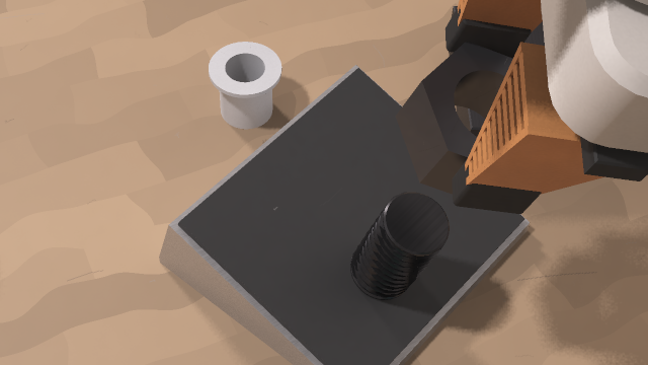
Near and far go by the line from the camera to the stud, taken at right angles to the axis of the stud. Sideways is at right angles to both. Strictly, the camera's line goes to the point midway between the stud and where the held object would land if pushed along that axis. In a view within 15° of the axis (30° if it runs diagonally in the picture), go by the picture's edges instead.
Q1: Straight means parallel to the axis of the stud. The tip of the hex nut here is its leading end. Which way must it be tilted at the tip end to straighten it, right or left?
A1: right
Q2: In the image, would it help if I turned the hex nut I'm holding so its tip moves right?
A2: Yes
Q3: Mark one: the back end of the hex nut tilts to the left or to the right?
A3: right
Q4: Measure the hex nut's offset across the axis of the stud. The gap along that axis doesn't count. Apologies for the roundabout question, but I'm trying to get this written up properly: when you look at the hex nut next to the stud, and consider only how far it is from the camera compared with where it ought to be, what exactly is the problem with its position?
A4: It's too far from the camera
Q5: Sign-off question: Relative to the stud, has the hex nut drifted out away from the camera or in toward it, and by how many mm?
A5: Out away from the camera, 5.6 mm
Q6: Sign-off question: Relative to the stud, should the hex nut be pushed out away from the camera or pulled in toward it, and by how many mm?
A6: In toward the camera, 5.6 mm
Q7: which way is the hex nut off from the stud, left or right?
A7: left
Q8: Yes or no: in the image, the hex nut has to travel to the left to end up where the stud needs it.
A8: No
